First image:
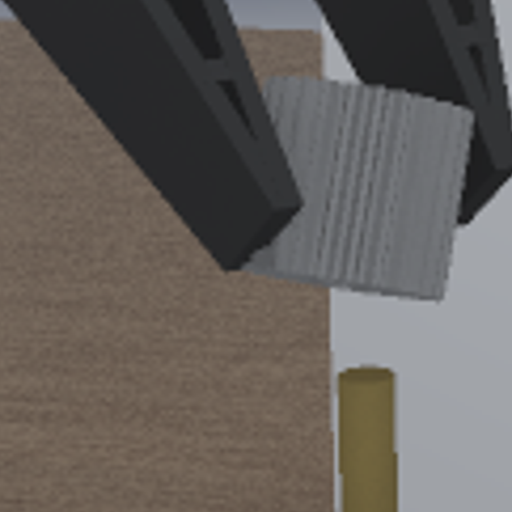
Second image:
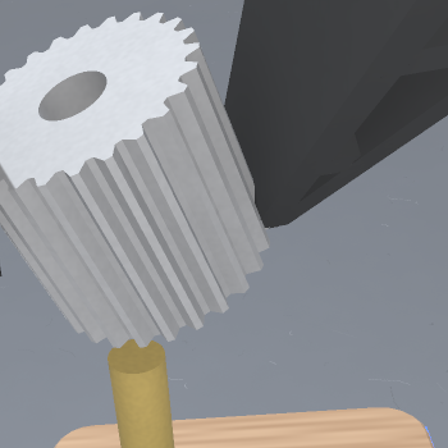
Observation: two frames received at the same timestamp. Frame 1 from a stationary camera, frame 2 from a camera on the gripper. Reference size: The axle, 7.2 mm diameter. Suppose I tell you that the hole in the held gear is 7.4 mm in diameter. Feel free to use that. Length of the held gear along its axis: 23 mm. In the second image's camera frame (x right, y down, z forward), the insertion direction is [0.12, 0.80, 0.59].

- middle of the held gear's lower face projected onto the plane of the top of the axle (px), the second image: [169, 345]
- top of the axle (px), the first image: [366, 374]
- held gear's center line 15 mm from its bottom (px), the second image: [107, 161]
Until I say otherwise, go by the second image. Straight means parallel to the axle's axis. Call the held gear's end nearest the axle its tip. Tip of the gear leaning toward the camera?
No
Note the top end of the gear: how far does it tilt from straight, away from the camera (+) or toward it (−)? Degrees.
-11°
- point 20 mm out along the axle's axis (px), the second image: [118, 212]
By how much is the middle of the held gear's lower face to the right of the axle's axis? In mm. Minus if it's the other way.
4.2
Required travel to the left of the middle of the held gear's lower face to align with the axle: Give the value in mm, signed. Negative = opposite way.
4.2
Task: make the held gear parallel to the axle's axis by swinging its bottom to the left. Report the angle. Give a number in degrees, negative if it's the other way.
18
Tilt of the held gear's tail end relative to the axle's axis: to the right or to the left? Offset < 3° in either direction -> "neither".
left
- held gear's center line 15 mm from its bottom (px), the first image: [358, 164]
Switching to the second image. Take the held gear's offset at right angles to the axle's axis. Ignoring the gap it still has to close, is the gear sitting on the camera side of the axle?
No
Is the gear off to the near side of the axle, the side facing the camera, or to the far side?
far
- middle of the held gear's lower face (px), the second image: [160, 259]
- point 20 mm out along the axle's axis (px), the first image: [362, 219]
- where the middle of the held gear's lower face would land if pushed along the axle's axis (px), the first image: [340, 383]
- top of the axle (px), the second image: [136, 355]
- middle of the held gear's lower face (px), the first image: [338, 284]
